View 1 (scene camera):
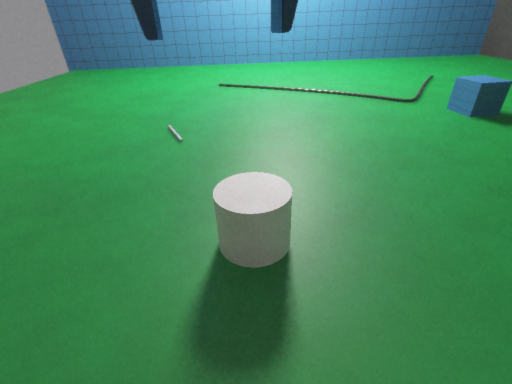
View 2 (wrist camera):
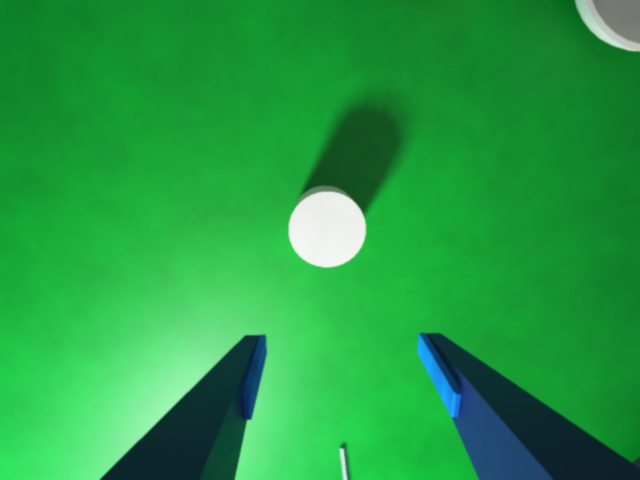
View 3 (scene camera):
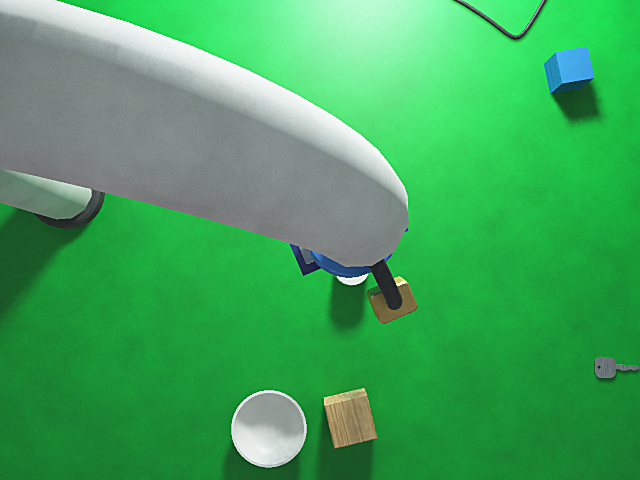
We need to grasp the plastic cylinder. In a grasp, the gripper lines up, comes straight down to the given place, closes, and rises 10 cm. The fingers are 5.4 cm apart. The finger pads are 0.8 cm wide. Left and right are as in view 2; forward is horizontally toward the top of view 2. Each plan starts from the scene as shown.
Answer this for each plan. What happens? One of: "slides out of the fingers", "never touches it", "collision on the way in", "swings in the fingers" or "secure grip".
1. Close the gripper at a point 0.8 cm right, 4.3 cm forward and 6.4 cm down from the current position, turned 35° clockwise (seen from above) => never touches it
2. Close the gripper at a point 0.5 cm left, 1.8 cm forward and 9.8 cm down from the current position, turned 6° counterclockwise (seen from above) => secure grip
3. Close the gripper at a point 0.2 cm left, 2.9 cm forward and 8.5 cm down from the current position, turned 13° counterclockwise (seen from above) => secure grip
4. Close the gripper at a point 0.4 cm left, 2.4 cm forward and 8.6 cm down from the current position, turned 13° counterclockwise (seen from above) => secure grip
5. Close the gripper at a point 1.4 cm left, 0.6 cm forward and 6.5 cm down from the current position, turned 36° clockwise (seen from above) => never touches it
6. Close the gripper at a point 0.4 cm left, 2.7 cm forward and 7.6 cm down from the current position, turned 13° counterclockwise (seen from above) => secure grip
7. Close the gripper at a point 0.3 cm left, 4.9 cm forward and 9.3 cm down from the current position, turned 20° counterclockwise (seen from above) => slides out of the fingers
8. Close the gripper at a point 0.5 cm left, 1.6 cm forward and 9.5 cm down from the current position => secure grip
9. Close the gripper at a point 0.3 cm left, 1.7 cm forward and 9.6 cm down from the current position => secure grip
